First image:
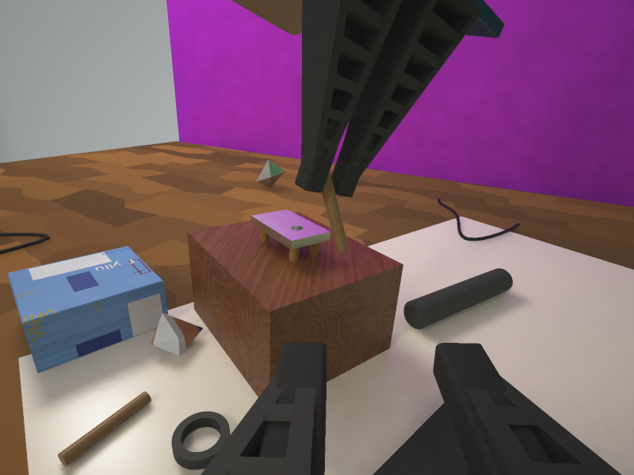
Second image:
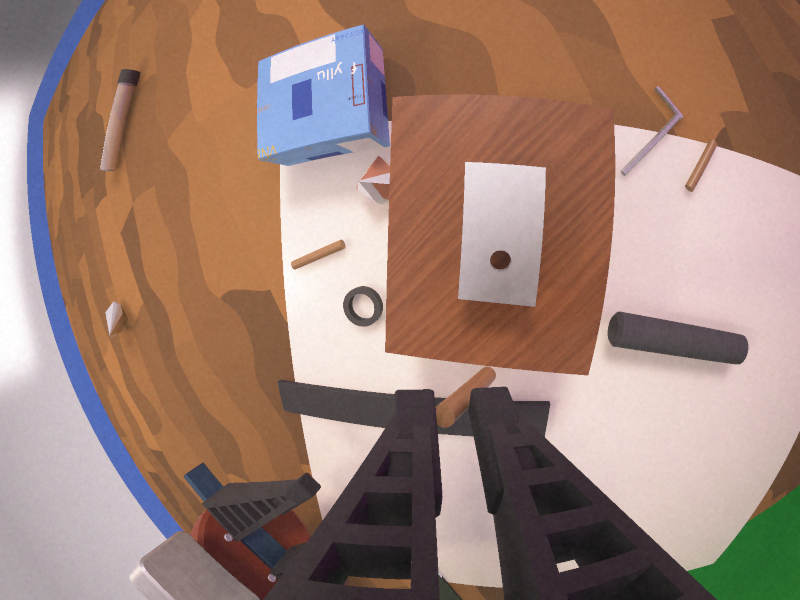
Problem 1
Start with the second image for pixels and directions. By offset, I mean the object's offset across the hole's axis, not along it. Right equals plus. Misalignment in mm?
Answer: -4 mm
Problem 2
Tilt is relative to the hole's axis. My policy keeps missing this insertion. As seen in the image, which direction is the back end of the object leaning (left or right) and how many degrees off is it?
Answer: Left, 14.4 degrees
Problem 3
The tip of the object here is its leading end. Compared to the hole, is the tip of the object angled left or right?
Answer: Right.
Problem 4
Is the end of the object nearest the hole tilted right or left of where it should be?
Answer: right
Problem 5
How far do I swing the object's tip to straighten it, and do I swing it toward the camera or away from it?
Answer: 10.2°, toward the camera
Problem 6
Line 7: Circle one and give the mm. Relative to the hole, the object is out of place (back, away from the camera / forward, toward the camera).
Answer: Back, away from the camera, 34 mm
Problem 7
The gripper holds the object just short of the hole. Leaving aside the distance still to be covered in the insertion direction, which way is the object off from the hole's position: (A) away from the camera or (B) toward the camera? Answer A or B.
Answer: A
